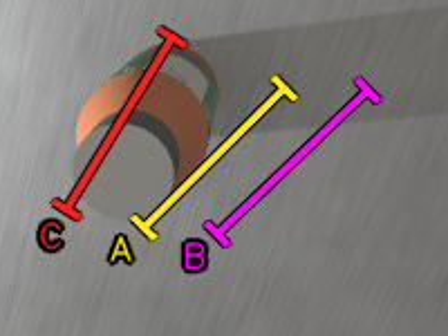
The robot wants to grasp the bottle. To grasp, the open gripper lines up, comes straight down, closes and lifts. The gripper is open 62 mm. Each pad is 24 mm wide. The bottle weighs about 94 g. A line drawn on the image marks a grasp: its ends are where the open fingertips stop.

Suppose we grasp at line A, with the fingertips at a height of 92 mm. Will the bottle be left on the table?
Yes.
